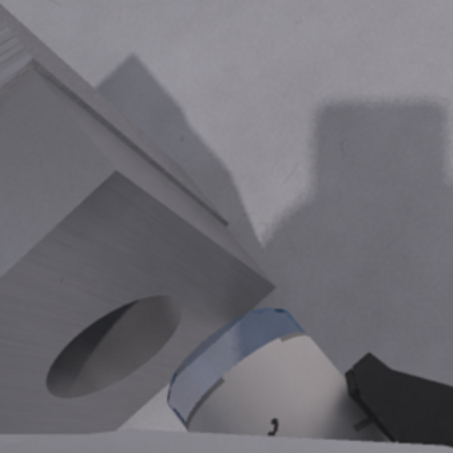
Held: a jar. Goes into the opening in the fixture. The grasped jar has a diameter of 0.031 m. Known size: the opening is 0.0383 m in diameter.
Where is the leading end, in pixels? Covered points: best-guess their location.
(225, 352)

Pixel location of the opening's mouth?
(117, 348)

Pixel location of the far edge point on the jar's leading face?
(233, 370)

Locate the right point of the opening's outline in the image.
(180, 303)

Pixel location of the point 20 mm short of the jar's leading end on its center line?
(284, 427)

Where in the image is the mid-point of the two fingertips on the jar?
(308, 442)

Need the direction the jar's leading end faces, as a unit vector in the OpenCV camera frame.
[-0.63, -0.74, 0.22]

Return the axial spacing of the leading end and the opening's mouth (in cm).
2.75 cm

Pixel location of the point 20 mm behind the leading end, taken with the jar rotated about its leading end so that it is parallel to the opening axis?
(284, 427)

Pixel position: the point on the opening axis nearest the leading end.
(181, 432)

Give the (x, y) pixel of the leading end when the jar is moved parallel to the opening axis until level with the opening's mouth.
(149, 257)

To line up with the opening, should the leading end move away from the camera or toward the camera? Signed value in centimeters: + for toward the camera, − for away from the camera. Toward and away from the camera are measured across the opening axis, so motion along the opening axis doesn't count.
-2.89

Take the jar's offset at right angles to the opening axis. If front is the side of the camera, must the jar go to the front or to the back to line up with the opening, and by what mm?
To the back, 28.9 mm.
